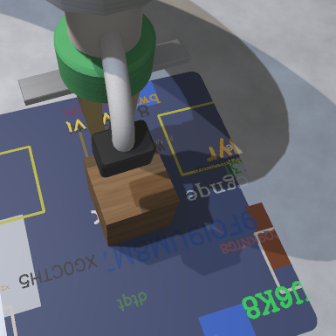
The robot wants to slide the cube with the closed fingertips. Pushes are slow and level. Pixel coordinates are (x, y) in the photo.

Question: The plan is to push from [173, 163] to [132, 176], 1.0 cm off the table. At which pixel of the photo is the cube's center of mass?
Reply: [129, 194]

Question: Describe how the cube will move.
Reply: It slides, and turns counterclockwise by about 30° (seen from above).
